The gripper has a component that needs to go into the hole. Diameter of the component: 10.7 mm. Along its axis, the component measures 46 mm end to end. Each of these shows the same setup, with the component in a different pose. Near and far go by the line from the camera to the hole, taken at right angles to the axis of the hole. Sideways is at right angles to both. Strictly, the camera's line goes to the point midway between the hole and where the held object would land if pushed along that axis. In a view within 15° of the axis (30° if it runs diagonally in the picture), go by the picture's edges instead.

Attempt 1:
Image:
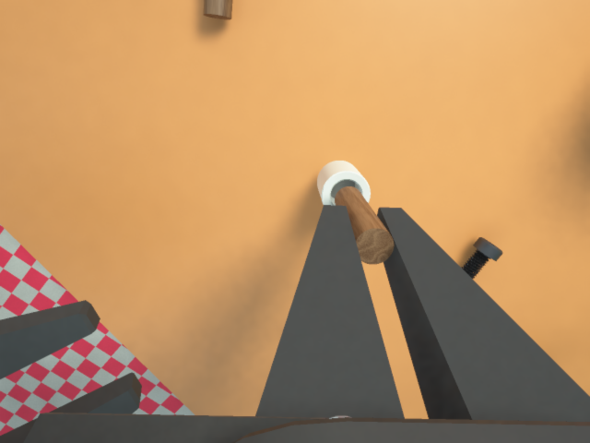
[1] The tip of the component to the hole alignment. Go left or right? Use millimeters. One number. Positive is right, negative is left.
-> 0.0
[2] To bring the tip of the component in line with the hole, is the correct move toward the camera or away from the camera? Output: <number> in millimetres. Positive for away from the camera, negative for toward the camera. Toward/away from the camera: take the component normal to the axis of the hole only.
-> 0.0
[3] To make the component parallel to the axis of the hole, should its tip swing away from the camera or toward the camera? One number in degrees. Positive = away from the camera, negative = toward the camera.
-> 0
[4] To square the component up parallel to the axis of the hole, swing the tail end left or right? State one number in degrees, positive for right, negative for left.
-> 0
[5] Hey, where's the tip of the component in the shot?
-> [348, 199]
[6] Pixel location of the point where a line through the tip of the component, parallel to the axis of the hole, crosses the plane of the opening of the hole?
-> [346, 195]
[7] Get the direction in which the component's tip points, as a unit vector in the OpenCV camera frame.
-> [-0.02, -0.33, 0.94]

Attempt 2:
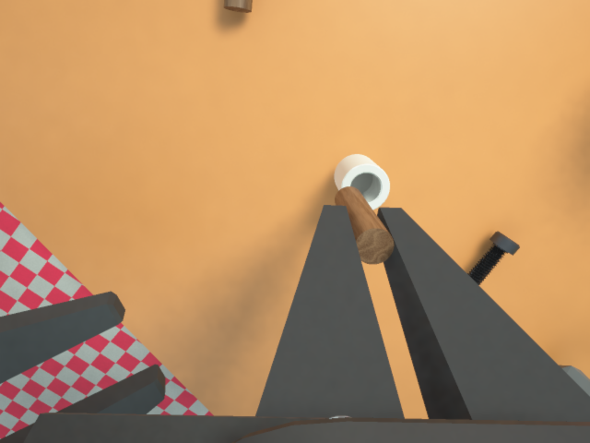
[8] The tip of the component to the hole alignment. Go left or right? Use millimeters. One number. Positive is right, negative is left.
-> 7.8
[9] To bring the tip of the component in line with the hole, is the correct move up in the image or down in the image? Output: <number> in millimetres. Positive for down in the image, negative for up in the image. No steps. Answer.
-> -2.6
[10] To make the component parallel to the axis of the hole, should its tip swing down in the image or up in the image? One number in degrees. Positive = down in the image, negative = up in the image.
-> 0
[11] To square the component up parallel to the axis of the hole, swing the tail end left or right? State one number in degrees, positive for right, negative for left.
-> 0
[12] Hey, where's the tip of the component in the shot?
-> [348, 199]
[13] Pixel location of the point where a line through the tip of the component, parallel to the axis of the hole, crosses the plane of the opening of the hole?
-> [345, 195]
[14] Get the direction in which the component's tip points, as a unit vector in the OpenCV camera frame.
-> [-0.02, -0.33, 0.94]

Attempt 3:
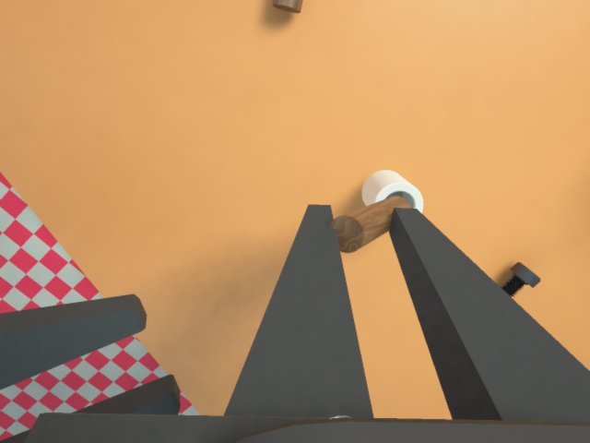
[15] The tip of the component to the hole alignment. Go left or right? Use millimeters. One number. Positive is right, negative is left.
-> 1.8
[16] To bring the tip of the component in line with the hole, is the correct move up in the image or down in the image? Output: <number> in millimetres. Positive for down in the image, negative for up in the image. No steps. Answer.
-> 0.1
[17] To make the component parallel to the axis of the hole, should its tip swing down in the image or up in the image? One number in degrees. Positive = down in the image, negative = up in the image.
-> -6
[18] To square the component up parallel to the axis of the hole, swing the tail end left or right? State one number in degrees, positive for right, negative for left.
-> 33
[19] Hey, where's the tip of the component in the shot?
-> [396, 210]
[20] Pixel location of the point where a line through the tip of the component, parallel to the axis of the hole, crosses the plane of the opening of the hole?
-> [393, 207]
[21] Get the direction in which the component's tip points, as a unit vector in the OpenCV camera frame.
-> [0.52, -0.17, 0.84]

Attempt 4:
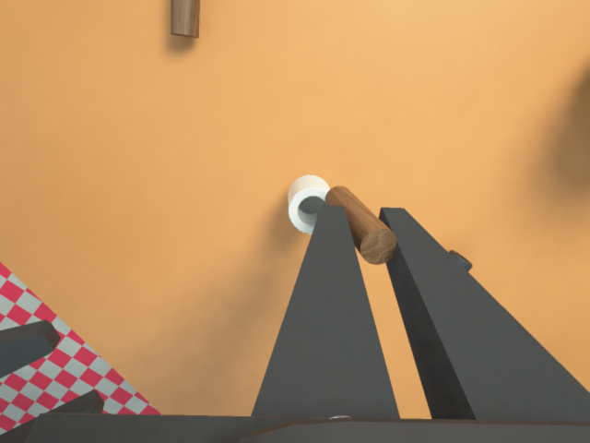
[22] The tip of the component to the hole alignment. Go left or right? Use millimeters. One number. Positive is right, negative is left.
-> -11.0
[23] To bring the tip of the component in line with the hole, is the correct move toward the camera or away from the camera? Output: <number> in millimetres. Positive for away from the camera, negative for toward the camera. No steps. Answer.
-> 3.5
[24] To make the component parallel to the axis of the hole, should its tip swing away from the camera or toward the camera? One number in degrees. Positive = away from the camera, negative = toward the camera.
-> 3
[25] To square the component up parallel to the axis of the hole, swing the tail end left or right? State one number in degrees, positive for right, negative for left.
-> -6
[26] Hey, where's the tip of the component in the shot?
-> [338, 199]
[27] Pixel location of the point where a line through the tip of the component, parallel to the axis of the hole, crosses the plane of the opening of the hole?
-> [336, 194]
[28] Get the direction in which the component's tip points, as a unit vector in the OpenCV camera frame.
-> [-0.14, -0.33, 0.93]

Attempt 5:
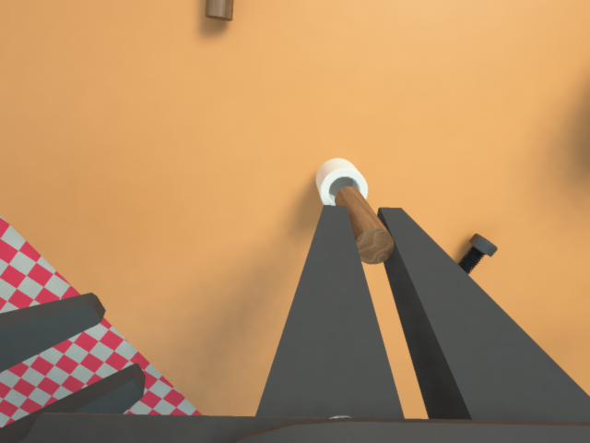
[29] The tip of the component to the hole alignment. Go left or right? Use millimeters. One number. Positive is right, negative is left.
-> -0.1
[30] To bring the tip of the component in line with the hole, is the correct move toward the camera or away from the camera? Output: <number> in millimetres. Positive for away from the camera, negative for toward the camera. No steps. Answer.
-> -0.2
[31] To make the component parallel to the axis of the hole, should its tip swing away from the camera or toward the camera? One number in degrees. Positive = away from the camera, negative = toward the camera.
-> 0
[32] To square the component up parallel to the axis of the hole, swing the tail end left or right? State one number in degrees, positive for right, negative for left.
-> 0
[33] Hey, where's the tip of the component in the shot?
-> [348, 199]
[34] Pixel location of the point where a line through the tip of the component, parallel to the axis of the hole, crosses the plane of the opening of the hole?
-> [344, 192]
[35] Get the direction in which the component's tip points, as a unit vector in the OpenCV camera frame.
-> [-0.02, -0.33, 0.94]

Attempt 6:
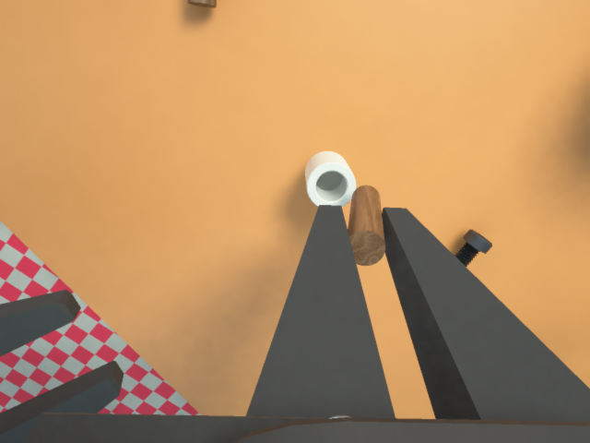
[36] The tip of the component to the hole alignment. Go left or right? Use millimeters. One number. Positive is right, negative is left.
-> -10.1
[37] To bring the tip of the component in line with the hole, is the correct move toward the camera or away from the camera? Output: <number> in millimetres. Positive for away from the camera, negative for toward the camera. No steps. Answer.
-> -7.9
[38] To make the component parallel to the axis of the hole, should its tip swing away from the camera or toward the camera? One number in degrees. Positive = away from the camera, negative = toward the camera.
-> -4
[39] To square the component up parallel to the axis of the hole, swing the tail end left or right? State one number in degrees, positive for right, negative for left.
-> 9
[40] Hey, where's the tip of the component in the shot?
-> [365, 198]
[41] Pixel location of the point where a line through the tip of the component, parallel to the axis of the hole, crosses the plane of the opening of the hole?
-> [362, 193]
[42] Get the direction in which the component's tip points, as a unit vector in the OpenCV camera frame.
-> [0.17, -0.35, 0.92]

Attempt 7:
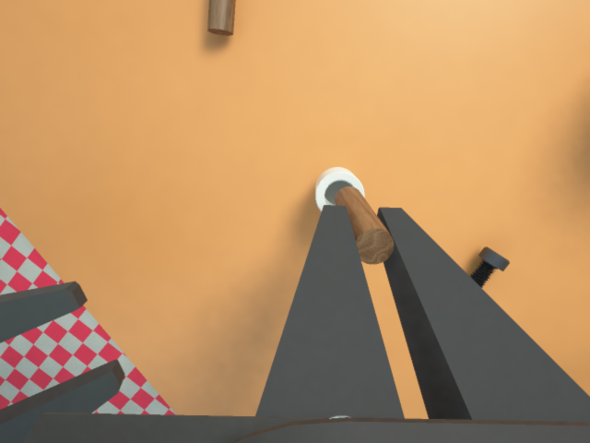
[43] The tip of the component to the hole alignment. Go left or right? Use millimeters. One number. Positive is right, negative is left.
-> -2.8
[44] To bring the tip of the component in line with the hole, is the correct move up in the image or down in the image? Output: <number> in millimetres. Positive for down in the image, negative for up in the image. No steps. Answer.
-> -0.2
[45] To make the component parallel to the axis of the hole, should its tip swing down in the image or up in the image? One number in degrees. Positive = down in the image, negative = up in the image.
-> 7
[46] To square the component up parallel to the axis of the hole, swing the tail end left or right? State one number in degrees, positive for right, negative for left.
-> -4
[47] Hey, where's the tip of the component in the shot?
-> [348, 199]
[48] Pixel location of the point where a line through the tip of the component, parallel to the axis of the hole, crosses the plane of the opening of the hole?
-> [347, 196]
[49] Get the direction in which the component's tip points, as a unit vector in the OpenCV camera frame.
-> [-0.02, -0.33, 0.94]

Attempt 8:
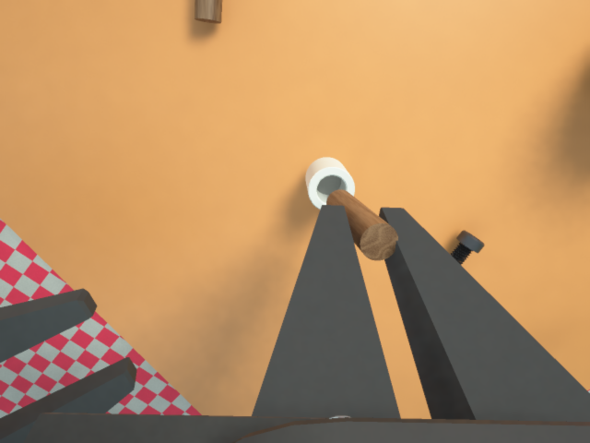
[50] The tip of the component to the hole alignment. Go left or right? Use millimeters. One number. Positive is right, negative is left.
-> -0.8
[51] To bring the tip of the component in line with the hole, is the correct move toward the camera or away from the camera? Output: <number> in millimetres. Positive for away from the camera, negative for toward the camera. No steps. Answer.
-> -1.8
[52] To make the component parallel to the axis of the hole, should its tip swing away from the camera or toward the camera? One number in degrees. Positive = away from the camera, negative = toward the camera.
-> 0
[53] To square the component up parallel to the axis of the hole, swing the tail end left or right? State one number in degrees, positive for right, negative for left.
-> -7
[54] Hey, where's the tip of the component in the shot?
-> [339, 203]
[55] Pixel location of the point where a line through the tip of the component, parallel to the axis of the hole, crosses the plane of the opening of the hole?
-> [335, 193]
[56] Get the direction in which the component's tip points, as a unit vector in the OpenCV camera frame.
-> [-0.12, -0.27, 0.95]
